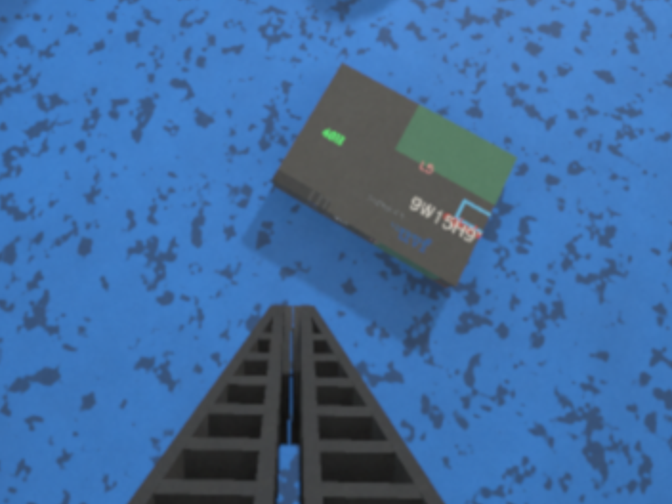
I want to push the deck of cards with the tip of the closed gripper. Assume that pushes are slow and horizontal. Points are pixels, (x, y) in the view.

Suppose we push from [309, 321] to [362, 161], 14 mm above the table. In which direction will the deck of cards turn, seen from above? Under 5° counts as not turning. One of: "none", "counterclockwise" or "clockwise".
clockwise

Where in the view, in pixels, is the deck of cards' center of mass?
[392, 172]

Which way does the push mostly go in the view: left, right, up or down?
up
